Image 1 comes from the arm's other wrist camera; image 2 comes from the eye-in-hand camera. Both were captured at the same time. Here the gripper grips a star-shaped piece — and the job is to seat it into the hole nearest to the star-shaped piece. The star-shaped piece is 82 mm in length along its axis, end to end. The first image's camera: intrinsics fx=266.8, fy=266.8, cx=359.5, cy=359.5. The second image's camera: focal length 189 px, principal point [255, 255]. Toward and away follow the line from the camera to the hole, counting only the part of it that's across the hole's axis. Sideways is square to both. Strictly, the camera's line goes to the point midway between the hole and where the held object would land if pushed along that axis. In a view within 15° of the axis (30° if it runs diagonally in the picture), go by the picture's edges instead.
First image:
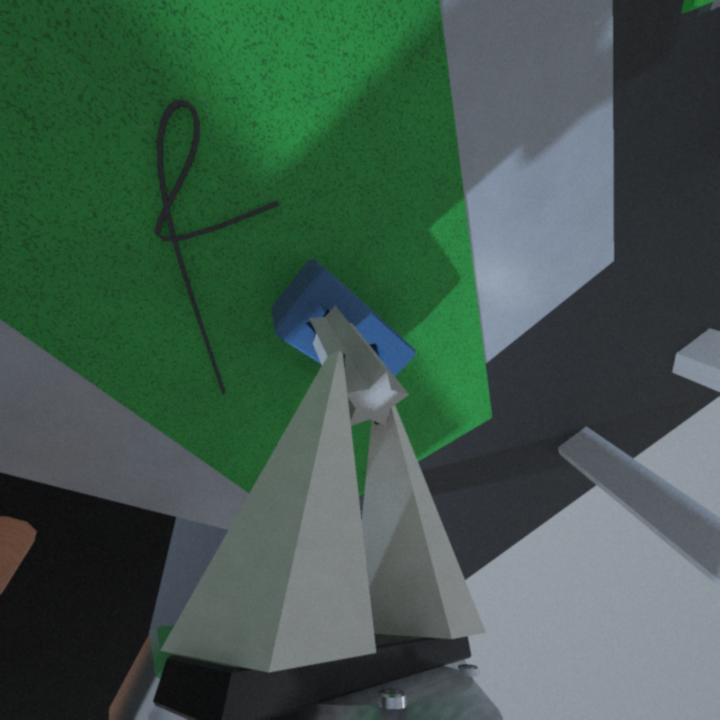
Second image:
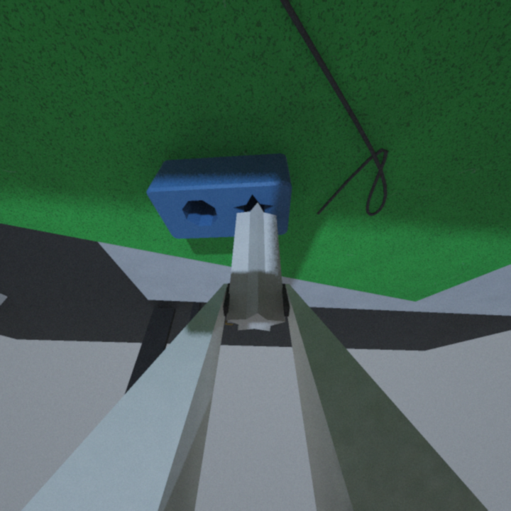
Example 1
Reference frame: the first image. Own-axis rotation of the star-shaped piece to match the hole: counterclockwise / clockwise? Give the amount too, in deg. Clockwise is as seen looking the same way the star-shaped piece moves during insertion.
Counterclockwise, 7°
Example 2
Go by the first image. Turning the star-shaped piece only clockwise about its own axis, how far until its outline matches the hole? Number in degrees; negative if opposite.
-7
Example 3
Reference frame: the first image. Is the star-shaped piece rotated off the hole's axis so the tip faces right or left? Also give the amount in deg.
0°
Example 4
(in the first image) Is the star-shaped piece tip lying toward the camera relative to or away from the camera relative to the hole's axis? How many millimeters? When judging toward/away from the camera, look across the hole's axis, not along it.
Toward, 3 mm
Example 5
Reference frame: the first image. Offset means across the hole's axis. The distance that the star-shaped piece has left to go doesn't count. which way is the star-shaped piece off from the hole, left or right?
right
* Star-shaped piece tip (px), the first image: [330, 327]
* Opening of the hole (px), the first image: [327, 329]
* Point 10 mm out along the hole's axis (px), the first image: [330, 335]
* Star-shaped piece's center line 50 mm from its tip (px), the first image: [352, 365]
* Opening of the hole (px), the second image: [253, 211]
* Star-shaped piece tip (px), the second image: [256, 219]
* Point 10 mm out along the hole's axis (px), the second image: [253, 220]
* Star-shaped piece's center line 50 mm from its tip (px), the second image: [255, 273]
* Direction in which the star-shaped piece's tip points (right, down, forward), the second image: [0.01, -0.80, 0.60]
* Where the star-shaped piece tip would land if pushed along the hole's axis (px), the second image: [256, 214]
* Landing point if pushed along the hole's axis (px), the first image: [328, 324]
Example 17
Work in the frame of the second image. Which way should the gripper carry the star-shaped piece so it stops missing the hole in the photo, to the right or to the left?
It should carry it to the left.
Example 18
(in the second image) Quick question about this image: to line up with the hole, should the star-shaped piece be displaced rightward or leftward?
It should be displaced leftward.
